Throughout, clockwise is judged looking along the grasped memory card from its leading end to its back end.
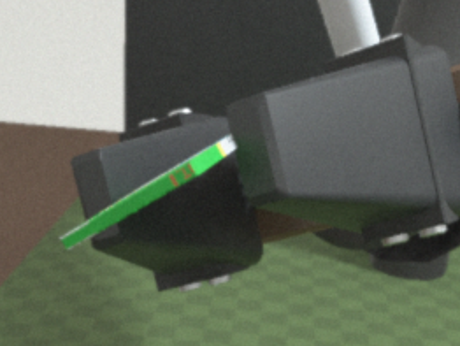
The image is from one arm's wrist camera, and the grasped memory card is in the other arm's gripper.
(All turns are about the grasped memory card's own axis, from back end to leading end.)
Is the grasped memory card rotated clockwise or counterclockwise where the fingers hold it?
counterclockwise

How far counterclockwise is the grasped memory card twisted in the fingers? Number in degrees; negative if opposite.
12
